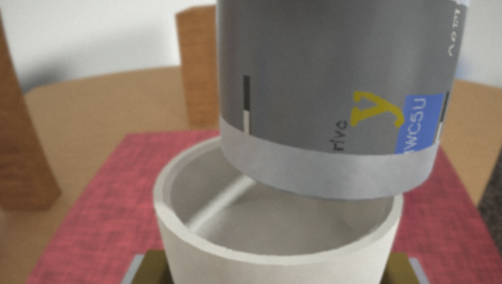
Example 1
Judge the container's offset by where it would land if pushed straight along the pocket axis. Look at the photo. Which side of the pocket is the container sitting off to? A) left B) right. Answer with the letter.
B
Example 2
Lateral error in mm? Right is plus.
10.0 mm
